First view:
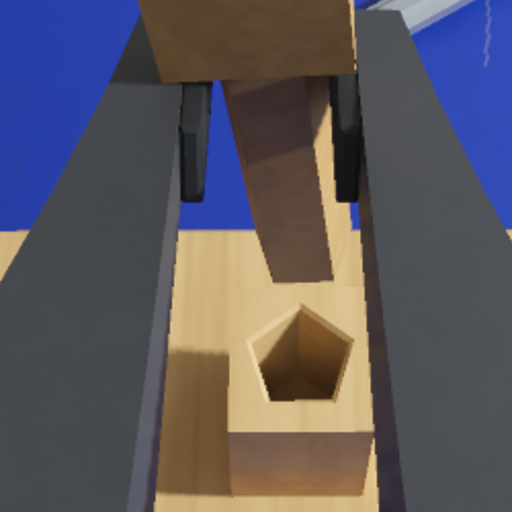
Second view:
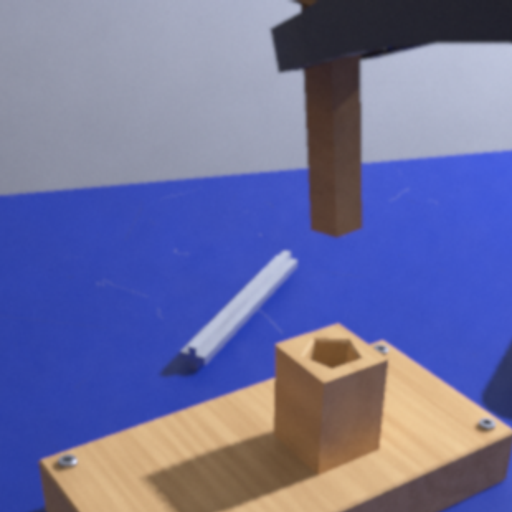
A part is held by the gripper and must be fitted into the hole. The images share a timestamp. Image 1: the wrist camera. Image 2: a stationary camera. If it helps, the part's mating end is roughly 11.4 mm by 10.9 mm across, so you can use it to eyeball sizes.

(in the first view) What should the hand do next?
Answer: Swing the part's top 5.9° right, pivoting on its bottom. Move the part 1 mm closer to the camera. Then slide it straight in.
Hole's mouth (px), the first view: (300, 357)
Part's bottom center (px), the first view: (303, 243)
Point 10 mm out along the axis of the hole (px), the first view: (302, 327)
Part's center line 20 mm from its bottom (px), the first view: (288, 160)
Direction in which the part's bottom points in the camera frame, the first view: [0.08, 0.64, 0.76]
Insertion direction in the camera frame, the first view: [-0.03, 0.65, 0.76]
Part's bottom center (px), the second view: (336, 225)
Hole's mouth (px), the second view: (331, 351)
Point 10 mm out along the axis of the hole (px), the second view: (333, 315)
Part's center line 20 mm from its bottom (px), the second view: (334, 139)
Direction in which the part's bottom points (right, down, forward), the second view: [0.04, 0.79, 0.61]
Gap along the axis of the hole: 33 mm
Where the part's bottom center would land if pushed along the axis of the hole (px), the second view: (328, 350)
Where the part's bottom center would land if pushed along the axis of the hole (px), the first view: (297, 352)
